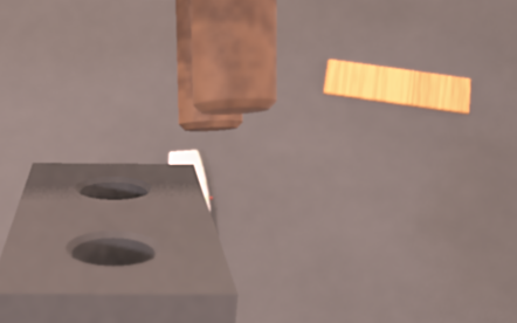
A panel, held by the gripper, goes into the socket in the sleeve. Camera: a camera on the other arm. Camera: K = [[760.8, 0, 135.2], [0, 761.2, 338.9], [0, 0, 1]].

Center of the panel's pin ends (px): (221, 121)
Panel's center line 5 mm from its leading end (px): (220, 64)
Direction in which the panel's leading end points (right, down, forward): [0.04, 0.98, 0.19]
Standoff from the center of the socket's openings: 10.2 mm
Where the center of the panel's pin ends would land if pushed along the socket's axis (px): (214, 225)
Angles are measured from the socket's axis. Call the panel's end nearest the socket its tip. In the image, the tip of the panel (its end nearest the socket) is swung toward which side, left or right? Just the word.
right
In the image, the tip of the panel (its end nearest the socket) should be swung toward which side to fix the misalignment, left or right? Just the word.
left
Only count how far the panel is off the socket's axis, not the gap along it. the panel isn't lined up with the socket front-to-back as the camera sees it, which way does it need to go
back, away from the camera
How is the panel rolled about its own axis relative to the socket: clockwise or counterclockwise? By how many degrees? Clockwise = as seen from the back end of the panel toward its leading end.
0.7 degrees clockwise
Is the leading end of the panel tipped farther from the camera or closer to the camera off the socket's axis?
Closer
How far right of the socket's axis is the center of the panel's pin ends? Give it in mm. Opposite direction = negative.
10.2
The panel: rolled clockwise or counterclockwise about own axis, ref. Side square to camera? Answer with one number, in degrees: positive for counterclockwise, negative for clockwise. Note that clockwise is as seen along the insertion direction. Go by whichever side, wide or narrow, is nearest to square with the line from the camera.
6.9
